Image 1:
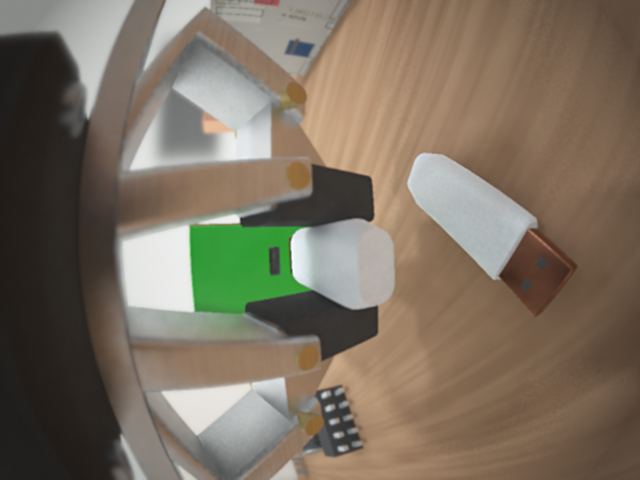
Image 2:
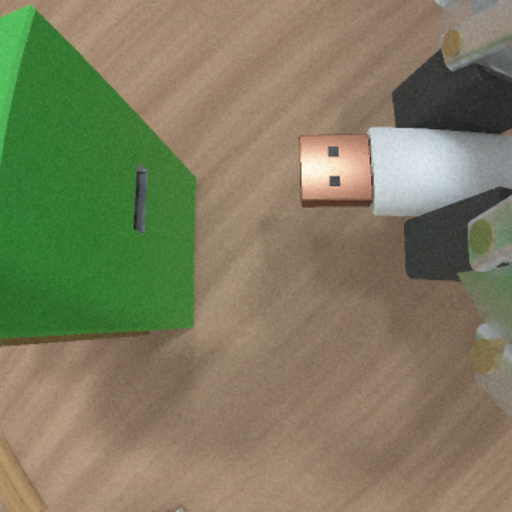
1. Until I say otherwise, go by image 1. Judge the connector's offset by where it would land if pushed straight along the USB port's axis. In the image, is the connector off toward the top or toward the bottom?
Top
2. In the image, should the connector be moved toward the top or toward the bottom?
Bottom
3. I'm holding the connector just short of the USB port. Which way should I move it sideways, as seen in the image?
Left.
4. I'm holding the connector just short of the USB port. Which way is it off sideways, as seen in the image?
Right.
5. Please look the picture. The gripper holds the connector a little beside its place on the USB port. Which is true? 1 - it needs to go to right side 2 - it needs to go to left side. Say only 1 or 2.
2
